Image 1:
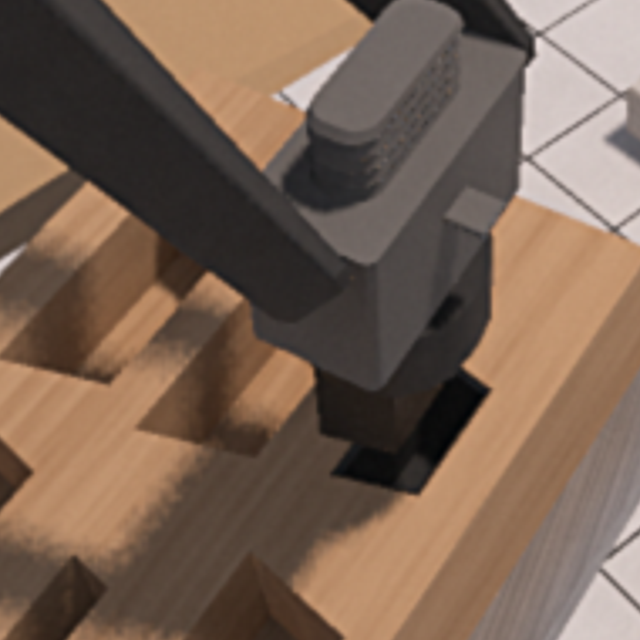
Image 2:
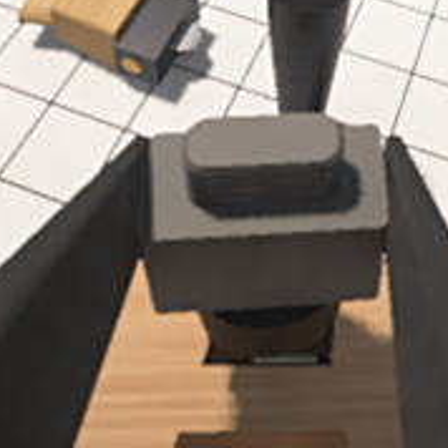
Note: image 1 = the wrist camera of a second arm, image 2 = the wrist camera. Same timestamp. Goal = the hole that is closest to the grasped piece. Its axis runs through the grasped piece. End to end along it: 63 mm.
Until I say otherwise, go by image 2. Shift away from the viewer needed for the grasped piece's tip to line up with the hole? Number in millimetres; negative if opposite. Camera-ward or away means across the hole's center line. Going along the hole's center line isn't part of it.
2
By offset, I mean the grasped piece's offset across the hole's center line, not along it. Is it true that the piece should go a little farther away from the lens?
Yes
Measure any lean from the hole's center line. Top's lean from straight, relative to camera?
4.6° away from the camera.
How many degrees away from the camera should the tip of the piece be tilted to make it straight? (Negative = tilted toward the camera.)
4.6°
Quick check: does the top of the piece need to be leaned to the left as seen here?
No.
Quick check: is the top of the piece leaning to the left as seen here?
Yes.
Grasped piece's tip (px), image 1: (396,391)
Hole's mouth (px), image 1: (417,423)
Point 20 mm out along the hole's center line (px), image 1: (403,337)
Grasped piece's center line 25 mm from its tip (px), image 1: (392,277)
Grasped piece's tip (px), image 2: (273,329)
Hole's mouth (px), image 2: (269,330)
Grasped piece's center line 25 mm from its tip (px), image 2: (270,265)
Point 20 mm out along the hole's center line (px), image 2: (270,291)
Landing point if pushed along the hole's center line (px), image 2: (273,342)
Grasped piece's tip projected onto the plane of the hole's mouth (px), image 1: (401,421)
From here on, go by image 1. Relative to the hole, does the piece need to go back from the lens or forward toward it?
Forward toward the lens, 1 mm.
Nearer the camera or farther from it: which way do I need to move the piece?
Nearer the camera.
